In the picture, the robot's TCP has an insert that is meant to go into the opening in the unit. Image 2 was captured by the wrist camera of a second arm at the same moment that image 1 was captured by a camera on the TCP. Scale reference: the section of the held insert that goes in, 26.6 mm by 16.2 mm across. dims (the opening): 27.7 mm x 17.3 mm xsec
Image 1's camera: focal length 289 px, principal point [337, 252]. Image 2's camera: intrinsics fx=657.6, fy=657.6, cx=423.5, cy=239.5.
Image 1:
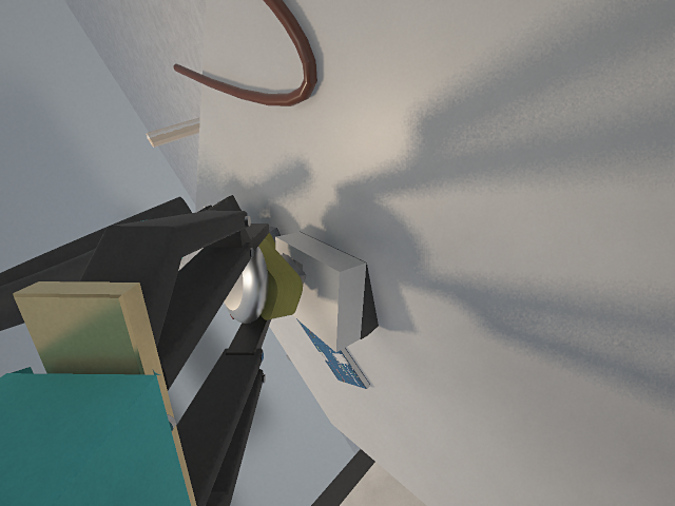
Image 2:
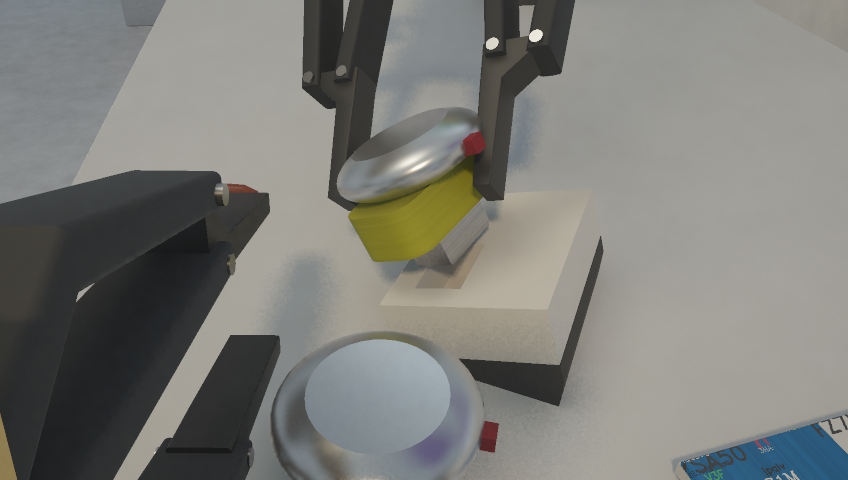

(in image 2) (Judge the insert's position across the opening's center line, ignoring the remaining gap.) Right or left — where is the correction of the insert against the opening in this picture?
Left

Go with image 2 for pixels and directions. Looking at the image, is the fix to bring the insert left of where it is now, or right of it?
The fix is to bring it left.

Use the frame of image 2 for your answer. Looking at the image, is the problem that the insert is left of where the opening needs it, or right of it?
It's right of it.

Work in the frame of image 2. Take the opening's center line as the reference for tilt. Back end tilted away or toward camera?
away

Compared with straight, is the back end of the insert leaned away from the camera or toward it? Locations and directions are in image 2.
Away from the camera

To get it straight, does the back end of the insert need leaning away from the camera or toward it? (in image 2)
Toward the camera

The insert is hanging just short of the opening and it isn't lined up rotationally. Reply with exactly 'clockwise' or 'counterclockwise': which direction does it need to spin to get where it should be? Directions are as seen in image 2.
counterclockwise

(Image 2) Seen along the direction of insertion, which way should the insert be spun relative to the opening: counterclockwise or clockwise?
It should be spun counterclockwise.

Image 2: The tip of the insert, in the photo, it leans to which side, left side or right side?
right

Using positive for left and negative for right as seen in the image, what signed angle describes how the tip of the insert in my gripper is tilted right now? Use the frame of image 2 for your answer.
-10°

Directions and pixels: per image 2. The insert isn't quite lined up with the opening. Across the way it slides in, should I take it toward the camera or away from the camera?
toward

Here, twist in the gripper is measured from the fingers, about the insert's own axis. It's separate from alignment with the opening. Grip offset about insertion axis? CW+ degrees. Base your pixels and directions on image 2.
+16°
